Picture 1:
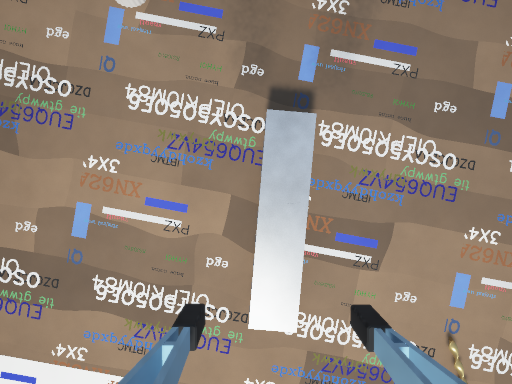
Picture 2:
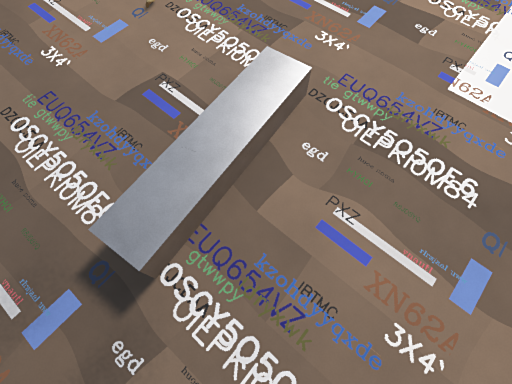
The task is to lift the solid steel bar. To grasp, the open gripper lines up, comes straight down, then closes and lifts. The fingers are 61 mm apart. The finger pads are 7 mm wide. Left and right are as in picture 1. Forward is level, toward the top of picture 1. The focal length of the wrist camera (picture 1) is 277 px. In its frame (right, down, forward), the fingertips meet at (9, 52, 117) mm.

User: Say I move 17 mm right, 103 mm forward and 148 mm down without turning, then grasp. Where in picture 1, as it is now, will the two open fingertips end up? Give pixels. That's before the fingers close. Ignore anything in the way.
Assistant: (250, 132) and (315, 133)

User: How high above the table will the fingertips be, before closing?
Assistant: 12 mm

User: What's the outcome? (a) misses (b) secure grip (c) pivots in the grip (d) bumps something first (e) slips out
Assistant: c
